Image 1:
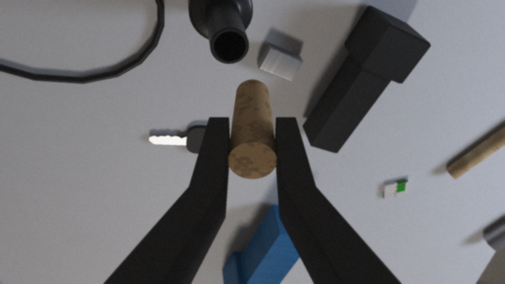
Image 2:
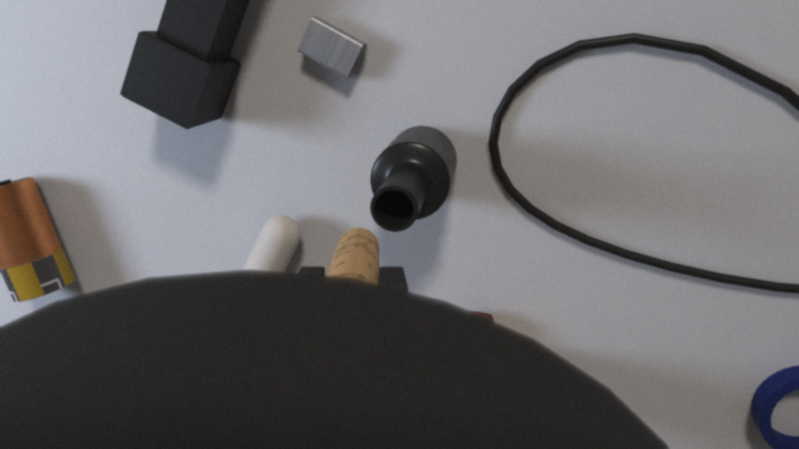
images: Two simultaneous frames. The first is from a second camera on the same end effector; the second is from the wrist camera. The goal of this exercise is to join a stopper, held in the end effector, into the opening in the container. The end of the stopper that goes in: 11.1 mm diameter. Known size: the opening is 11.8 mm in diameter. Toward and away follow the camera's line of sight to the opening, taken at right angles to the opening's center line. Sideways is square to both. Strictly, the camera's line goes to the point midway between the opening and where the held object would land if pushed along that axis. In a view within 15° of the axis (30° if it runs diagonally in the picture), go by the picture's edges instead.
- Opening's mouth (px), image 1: (229, 46)
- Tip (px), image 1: (252, 93)
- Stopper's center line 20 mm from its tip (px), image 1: (252, 134)
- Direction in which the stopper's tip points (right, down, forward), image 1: [0.00, -0.62, 0.78]
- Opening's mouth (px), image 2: (393, 209)
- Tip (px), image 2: (358, 246)
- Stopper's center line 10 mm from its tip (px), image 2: (356, 261)
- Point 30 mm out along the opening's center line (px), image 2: (374, 242)
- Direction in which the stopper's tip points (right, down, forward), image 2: [0.00, -0.31, 0.95]
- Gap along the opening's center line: 33.2 mm
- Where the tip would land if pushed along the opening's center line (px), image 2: (382, 209)
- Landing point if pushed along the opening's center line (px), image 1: (238, 45)

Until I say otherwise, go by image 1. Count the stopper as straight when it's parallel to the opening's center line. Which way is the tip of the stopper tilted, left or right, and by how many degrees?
Right, 8 degrees

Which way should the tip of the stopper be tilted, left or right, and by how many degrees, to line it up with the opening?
Left, 8 degrees

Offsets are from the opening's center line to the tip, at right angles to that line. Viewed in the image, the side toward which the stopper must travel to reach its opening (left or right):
Left

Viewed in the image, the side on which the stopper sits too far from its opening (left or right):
Right

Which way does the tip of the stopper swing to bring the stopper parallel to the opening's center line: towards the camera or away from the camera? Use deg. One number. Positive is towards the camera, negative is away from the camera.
2

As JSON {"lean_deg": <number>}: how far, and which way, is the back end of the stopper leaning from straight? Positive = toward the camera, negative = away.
{"lean_deg": 2}

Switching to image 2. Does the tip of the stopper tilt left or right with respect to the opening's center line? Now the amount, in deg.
8° left

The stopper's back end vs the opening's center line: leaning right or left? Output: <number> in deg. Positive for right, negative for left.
8
